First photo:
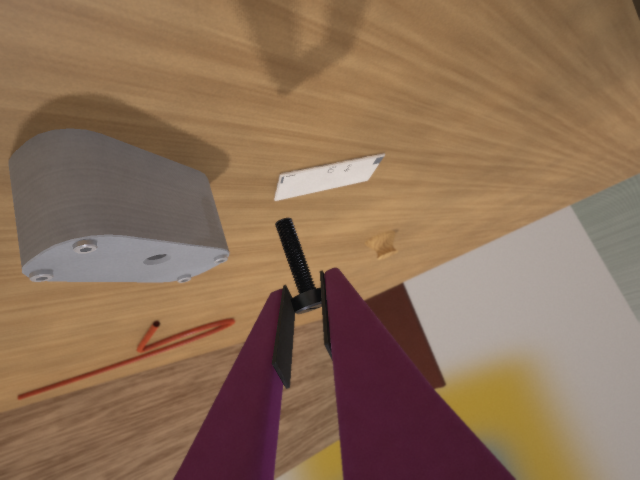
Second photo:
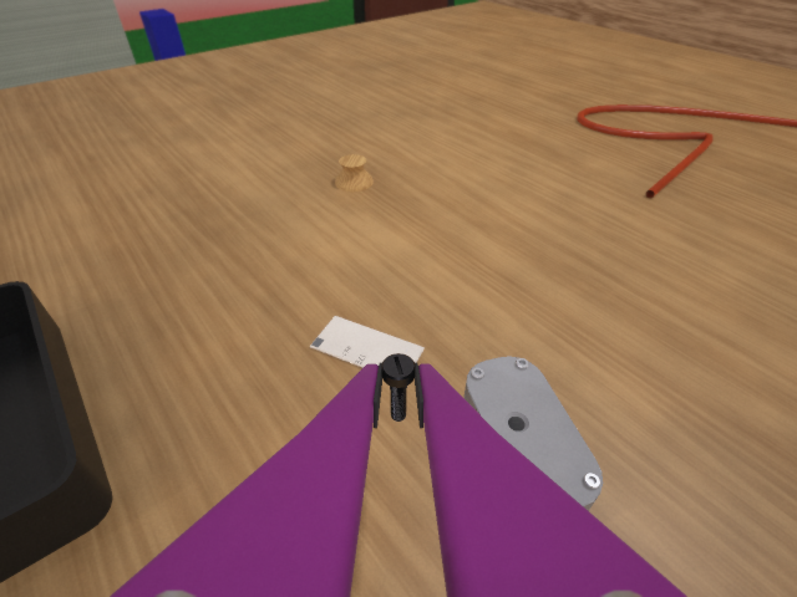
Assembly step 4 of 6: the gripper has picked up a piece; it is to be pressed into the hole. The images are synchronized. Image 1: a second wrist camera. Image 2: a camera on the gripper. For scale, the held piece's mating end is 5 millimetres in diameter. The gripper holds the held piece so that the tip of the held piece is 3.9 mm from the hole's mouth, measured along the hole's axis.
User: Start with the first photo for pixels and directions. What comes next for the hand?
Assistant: Shift the piece 35.0 mm to the left and 14.2 mm further from the camera. Then push it straight in.
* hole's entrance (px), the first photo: (157, 259)
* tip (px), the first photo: (283, 221)
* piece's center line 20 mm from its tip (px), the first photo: (307, 291)
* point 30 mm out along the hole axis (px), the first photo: (182, 365)
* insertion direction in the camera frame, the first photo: [-0.33, -0.90, 0.27]
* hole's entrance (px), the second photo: (517, 421)
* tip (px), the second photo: (398, 415)
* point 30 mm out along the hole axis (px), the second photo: (536, 361)
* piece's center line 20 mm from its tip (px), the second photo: (398, 375)
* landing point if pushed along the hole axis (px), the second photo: (398, 422)
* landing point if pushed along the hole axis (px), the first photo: (278, 208)
